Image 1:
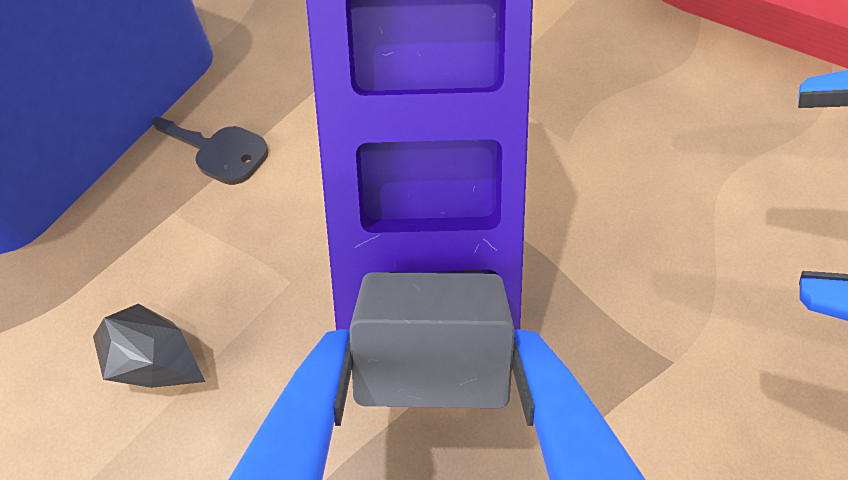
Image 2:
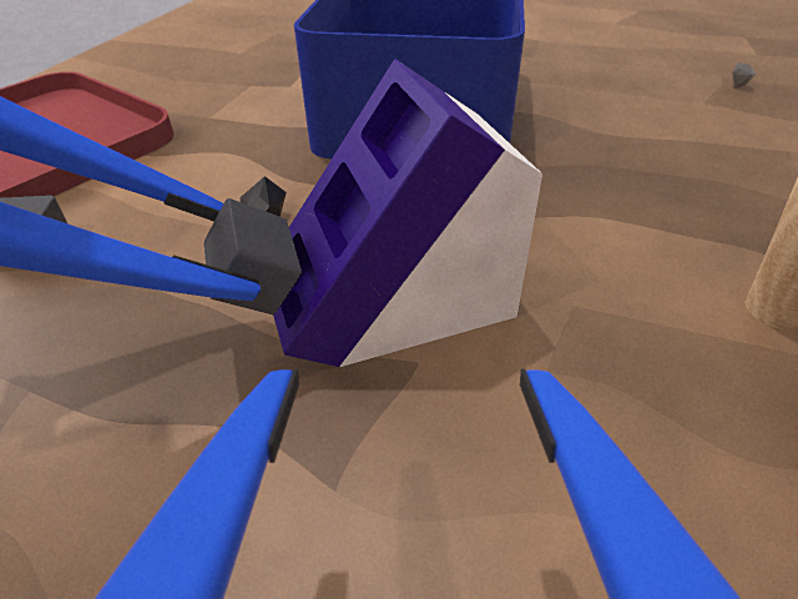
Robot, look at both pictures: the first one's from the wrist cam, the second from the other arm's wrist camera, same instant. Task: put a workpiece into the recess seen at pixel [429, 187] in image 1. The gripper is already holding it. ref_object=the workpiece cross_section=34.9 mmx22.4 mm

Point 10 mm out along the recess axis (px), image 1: (430, 199)
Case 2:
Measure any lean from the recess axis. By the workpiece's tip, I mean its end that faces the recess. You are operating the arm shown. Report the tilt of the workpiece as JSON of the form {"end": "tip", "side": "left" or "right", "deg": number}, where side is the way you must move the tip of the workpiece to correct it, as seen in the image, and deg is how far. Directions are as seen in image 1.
{"end": "tip", "side": "left", "deg": 2}
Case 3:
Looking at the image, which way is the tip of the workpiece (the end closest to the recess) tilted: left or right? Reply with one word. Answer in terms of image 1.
right
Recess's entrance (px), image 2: (339, 208)
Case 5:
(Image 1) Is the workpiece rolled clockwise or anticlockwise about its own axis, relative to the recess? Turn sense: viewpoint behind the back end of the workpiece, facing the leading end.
Clockwise
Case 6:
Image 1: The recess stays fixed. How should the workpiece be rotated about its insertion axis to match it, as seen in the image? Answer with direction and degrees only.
counterclockwise 2 degrees
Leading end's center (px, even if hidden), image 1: (432, 312)
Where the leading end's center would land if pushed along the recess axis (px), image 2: (298, 271)
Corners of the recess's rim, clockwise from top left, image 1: (354, 142), (502, 138), (500, 229), (361, 233)
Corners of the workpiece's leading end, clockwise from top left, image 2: (286, 218), (302, 272), (273, 316), (261, 259)
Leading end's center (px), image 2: (280, 265)
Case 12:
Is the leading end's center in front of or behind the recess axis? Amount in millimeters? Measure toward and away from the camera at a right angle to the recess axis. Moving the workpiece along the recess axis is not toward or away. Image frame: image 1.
Behind, 30.6 mm
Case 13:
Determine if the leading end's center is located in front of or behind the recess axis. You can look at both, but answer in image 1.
Behind
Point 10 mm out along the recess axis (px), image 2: (316, 198)
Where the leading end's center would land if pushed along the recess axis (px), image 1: (431, 298)
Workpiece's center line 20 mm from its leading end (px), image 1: (431, 356)
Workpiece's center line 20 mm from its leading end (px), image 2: (229, 249)
